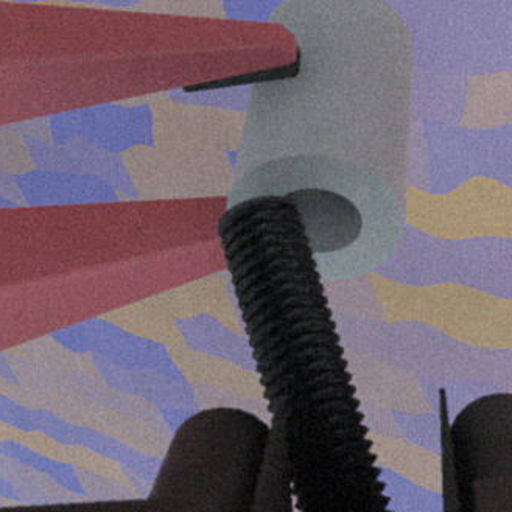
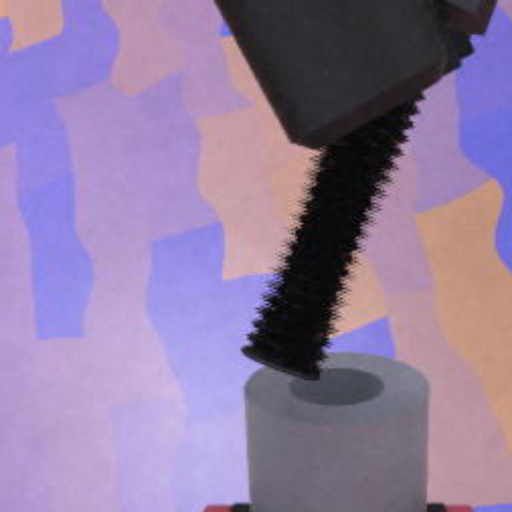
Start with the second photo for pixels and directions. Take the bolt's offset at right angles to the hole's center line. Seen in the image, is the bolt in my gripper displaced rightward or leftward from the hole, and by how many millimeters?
Leftward, 6.6 mm
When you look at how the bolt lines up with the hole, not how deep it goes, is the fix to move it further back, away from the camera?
Yes
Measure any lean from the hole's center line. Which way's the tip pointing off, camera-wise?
Toward the camera.
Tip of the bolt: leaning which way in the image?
Left
